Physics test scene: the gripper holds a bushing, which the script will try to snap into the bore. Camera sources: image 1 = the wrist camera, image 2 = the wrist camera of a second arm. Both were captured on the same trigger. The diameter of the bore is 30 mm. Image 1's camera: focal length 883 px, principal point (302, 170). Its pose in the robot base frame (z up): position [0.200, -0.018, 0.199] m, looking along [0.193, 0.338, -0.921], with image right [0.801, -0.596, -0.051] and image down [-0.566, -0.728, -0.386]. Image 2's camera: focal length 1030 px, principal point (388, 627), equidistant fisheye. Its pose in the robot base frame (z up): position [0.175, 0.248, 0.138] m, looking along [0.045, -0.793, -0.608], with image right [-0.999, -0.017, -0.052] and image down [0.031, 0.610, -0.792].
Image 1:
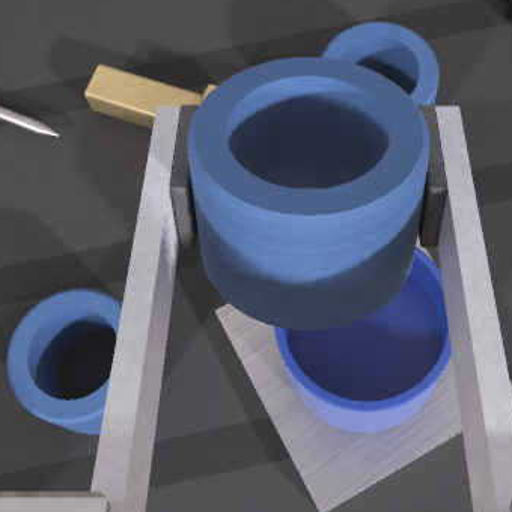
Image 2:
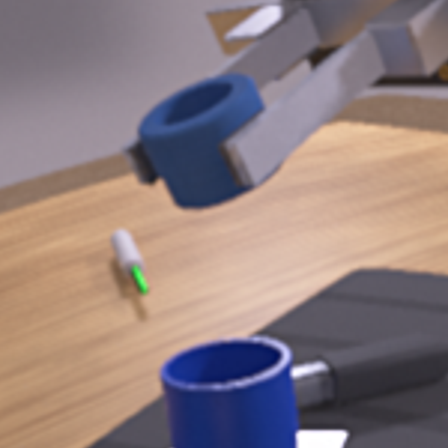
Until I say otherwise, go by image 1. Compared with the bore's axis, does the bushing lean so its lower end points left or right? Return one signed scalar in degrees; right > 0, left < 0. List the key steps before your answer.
Lower end at (307, 240)
20 mm back along its center line: (308, 129)
If it were straight, that would be at (299, 183)
The difference has a component of 8.4 px right
At about 8.88 px/mm, that's 8.4 / 8.88 = 0.9 mm
Its back end leans asin(0.9 / 20) = 3° that way, so its lower end points left
Answer: -3

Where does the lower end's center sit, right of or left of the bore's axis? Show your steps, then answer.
Lower end at (307, 240), bore at (365, 317)
Gap along the axis ≈ 48.3 mm
Pushed straight in, it lands at (319, 323)
Its miss has a component of 45.3 px left
Scale that way ≈ 5.51 px/mm
Offset = 45.3 / 5.51 = 8.2 mm
Answer: Left

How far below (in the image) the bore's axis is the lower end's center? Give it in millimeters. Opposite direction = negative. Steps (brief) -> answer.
Lower end at (307, 240), bore at (365, 317)
Gap along the axis ≈ 48.3 mm
Pushed straight in, it lands at (319, 323)
Its miss has a component of 6.1 px down in the image
Scale that way ≈ 5.44 px/mm
Offset = 6.1 / 5.44 = 1.1 mm
Answer: 1.1

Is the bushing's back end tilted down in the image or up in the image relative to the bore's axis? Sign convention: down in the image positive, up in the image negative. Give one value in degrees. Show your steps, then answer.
Lower end at (307, 240)
20 mm back along its center line: (308, 129)
If it were straight, that would be at (299, 183)
The difference has a component of 59.0 px up in the image
At about 8.14 px/mm, that's 59.0 / 8.14 = 7.2 mm
Its back end leans asin(7.2 / 20) = 21° that way, so its lower end points down in the image
Answer: -21
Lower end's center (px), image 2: (228, 175)
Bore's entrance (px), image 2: (224, 361)
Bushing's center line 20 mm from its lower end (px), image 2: (193, 103)
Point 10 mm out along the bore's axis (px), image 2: (219, 324)
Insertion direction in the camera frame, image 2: [0.05, 0.79, 0.61]
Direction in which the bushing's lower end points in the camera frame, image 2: [0.31, 0.57, 0.76]
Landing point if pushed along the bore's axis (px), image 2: (250, 365)
